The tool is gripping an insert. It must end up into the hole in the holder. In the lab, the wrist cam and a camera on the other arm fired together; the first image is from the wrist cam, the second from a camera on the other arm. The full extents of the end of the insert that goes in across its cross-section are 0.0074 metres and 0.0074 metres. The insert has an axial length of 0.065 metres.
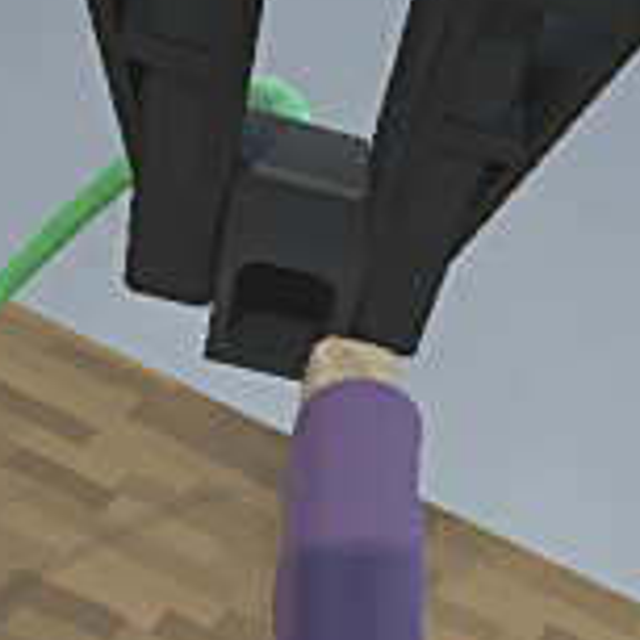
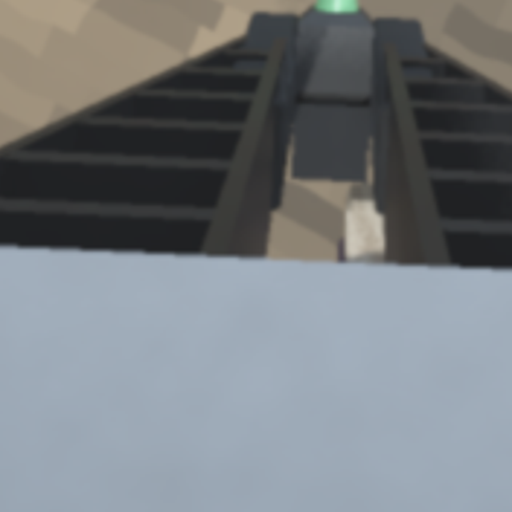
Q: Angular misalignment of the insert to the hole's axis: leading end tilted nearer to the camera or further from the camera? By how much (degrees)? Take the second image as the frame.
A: Nearer, 6.9 degrees
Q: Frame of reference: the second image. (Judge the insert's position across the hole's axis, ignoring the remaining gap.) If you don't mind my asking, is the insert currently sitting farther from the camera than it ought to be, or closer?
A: farther
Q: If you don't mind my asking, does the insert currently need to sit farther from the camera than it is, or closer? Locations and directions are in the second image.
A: closer
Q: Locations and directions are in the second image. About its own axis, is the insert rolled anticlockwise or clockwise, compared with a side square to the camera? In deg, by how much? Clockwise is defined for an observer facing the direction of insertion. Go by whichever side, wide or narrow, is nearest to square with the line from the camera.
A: Hard to tell from this view: probably between 18.0 degrees clockwise and 11.0 degrees anticlockwise. A closer look or another angle would help.
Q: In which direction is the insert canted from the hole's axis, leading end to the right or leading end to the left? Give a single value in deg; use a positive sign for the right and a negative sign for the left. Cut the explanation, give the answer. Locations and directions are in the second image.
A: -2.4
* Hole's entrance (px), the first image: (280, 316)
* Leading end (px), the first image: (349, 370)
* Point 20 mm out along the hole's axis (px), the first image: (263, 472)
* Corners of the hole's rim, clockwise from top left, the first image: (239, 255), (342, 282), (318, 371), (221, 348)
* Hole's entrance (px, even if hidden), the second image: (329, 170)
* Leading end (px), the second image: (369, 191)
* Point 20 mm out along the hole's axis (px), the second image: (323, 309)
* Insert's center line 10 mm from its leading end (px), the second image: (369, 257)
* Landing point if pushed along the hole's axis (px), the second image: (370, 169)
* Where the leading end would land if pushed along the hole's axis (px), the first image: (350, 347)
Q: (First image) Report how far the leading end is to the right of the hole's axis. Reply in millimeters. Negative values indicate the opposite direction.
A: 6.0
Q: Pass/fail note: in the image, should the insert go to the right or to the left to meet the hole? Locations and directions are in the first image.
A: To the left
